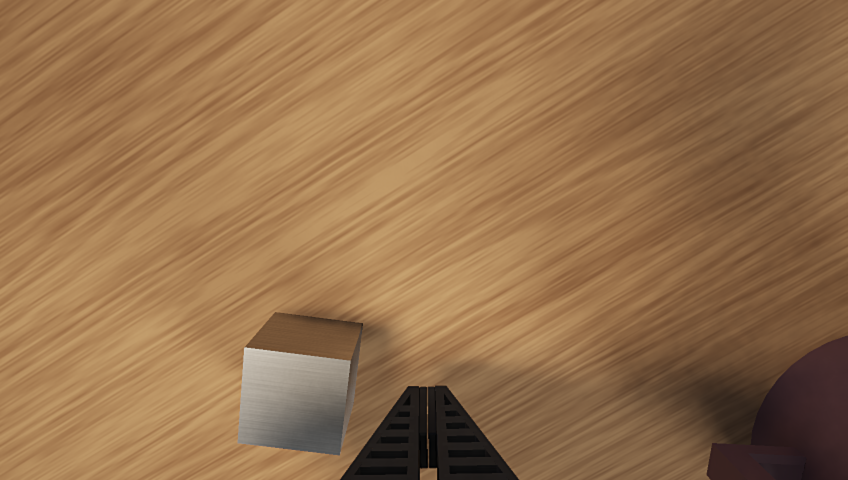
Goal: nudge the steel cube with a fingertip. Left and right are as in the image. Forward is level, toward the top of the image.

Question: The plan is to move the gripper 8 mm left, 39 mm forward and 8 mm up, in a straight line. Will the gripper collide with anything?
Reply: No.

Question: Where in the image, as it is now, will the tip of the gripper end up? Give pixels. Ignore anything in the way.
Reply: [399, 294]
